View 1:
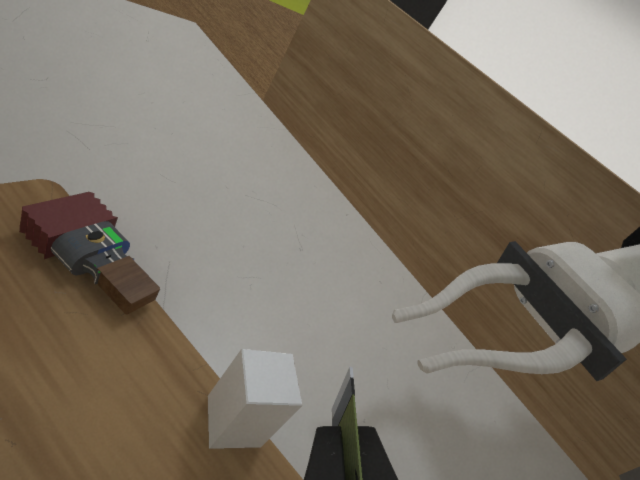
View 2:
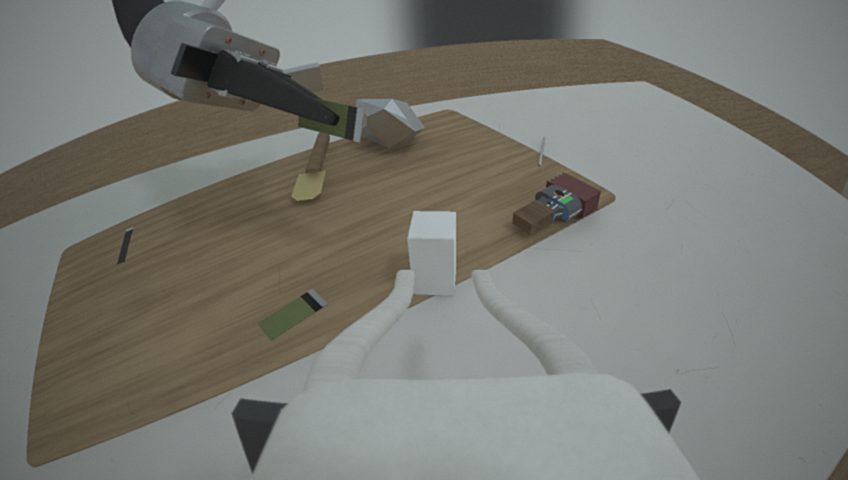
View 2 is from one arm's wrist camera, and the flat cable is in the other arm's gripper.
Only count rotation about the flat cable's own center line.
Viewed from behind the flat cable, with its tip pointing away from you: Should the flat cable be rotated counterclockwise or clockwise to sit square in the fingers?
Counterclockwise
